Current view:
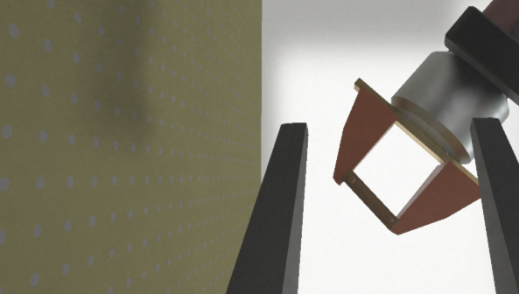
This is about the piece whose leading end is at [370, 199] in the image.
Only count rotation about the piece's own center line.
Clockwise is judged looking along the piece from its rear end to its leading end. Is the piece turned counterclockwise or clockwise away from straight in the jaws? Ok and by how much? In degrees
5.6 degrees counterclockwise
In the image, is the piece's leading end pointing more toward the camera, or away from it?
toward
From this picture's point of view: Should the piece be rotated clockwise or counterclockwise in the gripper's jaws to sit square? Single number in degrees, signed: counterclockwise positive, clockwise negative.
5.6
